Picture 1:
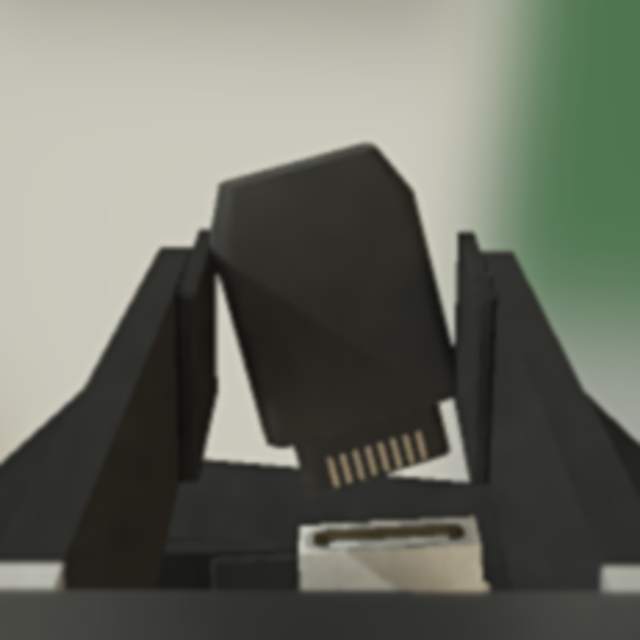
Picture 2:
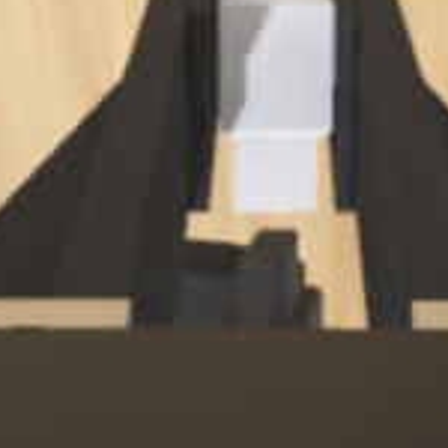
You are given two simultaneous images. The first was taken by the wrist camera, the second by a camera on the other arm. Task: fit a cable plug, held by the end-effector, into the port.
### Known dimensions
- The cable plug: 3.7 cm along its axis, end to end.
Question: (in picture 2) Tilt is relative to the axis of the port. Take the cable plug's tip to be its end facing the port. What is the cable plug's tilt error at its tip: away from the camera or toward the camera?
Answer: The tip is off by 11° away from the camera.
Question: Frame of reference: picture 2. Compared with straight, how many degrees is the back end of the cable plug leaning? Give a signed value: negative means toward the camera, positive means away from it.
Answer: -11°
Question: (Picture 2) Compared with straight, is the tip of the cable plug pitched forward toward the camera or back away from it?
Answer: The tip is pitched back away from the camera.
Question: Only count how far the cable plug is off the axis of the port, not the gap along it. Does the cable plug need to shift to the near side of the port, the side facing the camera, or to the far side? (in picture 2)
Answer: far
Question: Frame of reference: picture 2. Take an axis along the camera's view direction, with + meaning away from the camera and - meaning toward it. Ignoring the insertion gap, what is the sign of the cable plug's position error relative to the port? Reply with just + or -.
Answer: -
